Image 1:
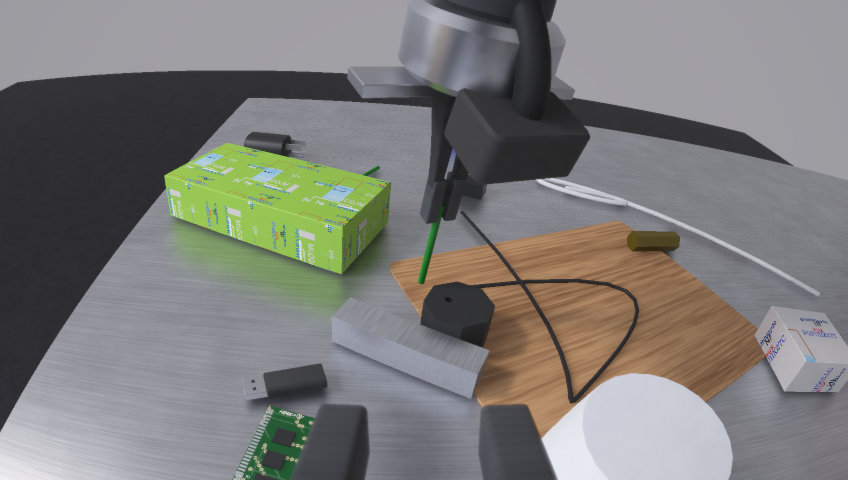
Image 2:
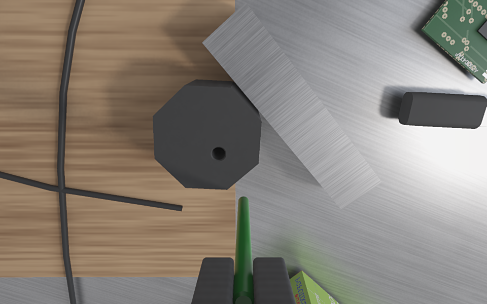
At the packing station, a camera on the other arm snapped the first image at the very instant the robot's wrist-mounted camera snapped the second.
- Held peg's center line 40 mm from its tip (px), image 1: (433, 232)
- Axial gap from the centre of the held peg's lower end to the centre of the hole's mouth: 0.4 mm
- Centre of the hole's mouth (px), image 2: (218, 153)
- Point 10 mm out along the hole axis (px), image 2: (216, 163)
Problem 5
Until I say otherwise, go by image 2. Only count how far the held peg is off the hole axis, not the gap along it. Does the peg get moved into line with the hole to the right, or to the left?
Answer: left
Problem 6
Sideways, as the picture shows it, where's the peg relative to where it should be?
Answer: Too far right
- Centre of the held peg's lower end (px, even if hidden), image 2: (243, 201)
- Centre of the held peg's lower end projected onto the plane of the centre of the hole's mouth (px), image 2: (243, 200)
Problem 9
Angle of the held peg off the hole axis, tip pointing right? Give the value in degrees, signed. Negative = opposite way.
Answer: 1
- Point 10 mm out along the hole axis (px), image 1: (452, 285)
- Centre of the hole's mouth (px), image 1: (449, 299)
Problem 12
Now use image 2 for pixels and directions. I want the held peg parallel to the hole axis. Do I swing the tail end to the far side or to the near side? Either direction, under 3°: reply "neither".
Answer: Far side
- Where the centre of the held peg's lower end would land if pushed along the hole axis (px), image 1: (420, 282)
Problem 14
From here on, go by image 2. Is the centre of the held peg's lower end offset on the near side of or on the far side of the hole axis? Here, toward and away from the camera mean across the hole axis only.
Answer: Far side
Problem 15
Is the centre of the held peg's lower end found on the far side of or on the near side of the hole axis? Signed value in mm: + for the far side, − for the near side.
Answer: 18.7
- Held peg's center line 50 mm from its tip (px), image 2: (243, 273)
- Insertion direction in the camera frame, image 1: [-0.11, 0.84, 0.53]
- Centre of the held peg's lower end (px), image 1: (421, 282)
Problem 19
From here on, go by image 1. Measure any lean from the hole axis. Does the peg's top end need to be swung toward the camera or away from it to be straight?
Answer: The top end needs to be swung away from the camera.
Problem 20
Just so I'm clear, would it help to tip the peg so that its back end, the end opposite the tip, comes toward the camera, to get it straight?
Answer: No
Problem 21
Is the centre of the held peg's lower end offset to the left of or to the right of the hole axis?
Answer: Left
